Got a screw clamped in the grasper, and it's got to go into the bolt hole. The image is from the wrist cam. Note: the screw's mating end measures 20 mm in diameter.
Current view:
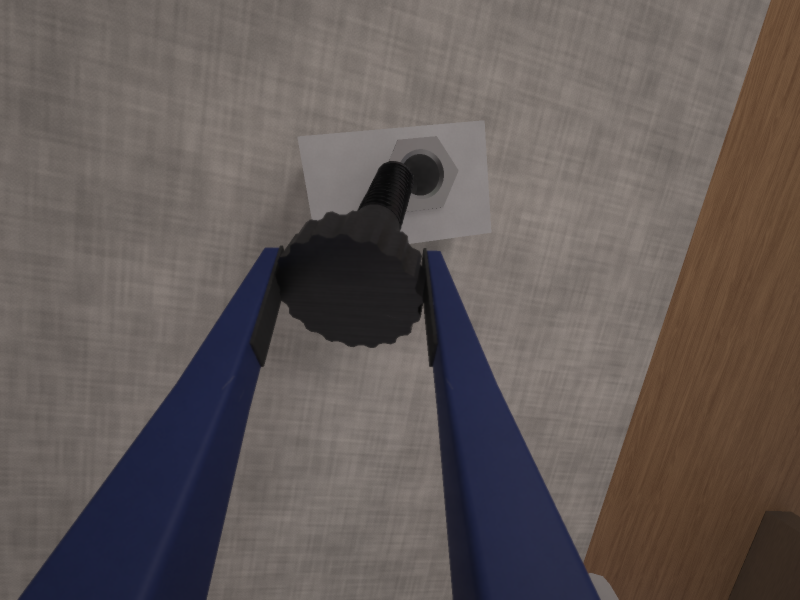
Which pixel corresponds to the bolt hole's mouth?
x=421, y=174
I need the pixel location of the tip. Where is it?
x=395, y=179
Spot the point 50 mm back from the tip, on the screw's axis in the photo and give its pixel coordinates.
x=374, y=231
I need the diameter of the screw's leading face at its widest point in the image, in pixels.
36 px
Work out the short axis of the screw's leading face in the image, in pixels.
33 px
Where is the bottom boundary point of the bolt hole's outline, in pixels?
x=420, y=195
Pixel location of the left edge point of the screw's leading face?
x=377, y=176
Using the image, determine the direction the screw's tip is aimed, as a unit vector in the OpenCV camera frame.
[0.16, -0.67, 0.73]
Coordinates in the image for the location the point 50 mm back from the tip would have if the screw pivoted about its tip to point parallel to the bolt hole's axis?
x=417, y=162
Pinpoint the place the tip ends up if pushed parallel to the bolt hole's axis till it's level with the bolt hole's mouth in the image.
x=393, y=181
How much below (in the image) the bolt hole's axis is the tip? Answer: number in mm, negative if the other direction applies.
3.6
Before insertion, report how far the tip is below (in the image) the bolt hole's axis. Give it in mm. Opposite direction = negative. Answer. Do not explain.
3.6
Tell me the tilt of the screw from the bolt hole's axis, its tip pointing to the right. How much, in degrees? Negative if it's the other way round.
18
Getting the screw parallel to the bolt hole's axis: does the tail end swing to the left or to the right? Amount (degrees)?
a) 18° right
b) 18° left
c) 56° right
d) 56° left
a
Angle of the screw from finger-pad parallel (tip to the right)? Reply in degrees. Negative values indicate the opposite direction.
11
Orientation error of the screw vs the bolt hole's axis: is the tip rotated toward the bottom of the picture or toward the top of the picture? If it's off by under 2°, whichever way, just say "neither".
Up
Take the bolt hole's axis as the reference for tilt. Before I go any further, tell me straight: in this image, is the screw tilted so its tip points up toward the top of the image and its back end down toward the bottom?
Yes
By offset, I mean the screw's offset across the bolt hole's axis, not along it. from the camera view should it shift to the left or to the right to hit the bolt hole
to the right
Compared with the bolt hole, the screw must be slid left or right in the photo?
Right
